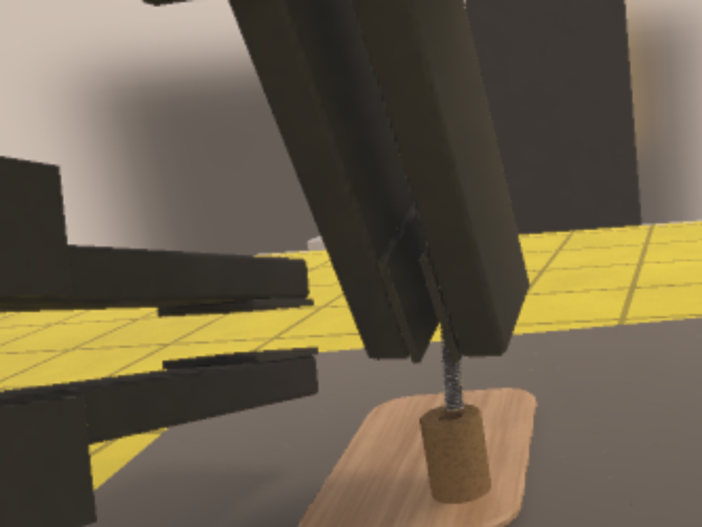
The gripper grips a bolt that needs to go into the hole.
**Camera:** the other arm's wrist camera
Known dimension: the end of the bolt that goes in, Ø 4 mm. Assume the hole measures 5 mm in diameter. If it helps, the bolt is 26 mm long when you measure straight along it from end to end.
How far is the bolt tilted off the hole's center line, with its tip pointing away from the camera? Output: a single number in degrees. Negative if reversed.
-7
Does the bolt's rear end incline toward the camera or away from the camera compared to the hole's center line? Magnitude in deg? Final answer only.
away, 7°
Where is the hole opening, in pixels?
(450, 414)
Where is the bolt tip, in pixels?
(454, 408)
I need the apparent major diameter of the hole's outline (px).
25 px
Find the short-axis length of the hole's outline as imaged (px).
9 px
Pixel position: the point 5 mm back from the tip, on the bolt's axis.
(452, 383)
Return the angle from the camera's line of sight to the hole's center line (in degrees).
69°
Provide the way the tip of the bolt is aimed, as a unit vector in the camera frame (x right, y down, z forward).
[0.04, 0.99, 0.16]
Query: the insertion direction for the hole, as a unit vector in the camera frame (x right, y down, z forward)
[0.11, 0.95, 0.29]
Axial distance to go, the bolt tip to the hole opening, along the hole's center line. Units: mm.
1 mm
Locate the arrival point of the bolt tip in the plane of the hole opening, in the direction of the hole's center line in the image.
(455, 414)
